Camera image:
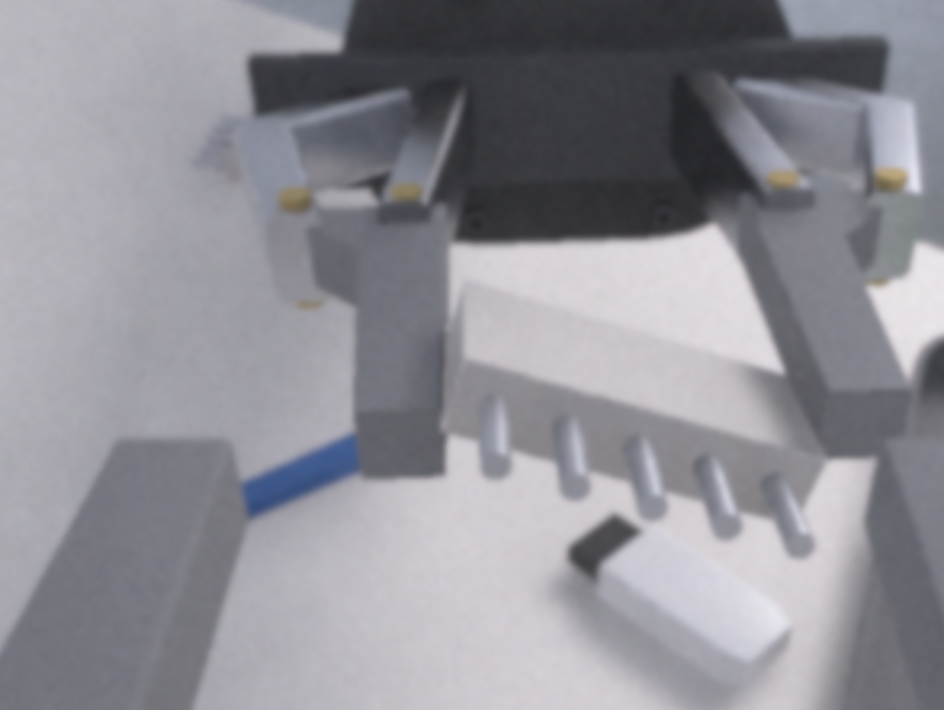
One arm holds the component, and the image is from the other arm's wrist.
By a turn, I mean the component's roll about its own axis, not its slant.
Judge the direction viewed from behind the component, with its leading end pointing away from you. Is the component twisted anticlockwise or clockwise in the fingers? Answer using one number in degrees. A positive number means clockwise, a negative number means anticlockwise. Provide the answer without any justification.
-20

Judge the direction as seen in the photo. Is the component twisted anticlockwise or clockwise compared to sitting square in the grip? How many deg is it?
20° clockwise

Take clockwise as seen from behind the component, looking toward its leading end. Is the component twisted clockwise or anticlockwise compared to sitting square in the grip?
anticlockwise
